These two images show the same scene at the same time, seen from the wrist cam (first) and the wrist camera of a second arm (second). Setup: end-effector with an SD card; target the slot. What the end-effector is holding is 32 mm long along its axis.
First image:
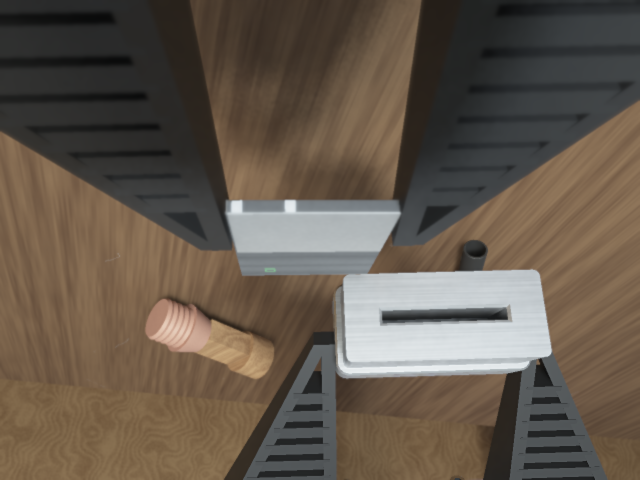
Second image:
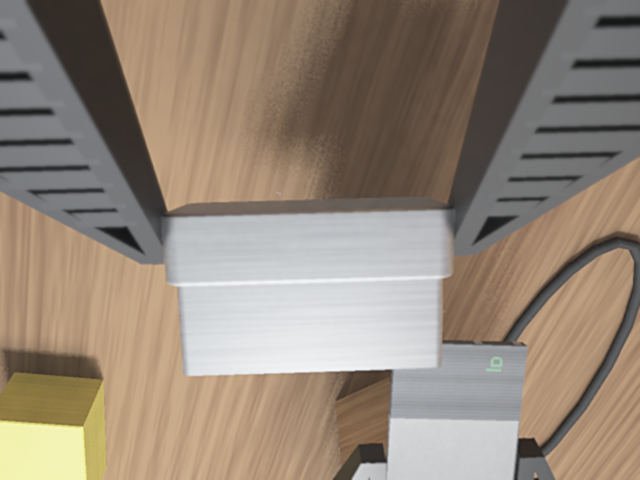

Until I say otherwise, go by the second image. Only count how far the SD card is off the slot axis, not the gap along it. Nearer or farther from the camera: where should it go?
nearer
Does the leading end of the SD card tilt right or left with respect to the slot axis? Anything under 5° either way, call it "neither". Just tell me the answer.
neither
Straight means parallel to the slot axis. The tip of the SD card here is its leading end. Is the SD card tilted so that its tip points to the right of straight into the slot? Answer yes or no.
yes
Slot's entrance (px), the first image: (445,314)
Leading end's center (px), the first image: (305,269)
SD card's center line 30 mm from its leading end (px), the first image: (313,211)
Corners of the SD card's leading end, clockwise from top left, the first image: (242,265), (366,263), (366,274), (242,275)
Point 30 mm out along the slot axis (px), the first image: (494,277)
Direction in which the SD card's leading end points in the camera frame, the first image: [-0.07, 0.32, 0.94]
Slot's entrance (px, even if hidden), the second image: (312,351)
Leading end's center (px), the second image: (460,341)
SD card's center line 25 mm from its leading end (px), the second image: (449,467)
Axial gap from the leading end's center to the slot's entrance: 2.5 mm
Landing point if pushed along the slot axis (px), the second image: (460,328)
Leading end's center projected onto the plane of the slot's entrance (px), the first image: (305,273)
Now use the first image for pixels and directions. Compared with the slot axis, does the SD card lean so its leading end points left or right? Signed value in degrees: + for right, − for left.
-3
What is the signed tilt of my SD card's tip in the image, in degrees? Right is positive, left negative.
-3°
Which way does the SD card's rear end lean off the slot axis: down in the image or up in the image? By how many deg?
Up, 1°
